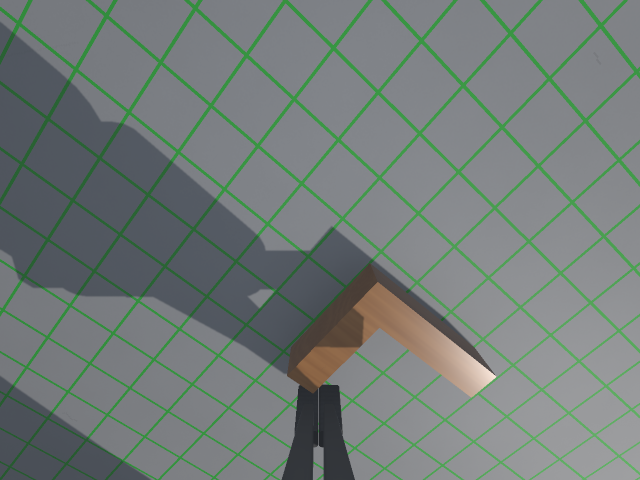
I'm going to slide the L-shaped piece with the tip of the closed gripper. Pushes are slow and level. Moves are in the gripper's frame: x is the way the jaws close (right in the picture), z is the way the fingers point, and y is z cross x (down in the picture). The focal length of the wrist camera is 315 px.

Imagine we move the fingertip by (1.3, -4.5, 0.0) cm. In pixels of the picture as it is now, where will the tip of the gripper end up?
(349, 309)

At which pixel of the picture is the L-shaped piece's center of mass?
(386, 332)

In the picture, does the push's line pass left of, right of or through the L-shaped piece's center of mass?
Left of it

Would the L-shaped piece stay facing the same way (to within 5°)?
No.
